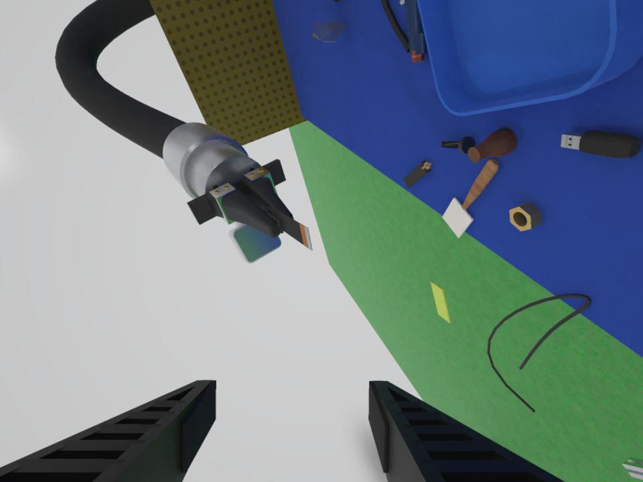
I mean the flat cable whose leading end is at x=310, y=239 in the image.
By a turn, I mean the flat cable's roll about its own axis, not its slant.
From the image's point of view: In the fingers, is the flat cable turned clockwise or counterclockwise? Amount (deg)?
Clockwise, 8°
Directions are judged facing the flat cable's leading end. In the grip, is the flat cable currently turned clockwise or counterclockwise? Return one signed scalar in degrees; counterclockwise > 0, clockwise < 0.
-8
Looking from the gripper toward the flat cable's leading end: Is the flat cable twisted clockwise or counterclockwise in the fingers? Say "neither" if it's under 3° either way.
Counterclockwise
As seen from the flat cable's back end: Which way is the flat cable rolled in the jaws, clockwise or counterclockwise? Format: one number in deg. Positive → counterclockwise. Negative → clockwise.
8
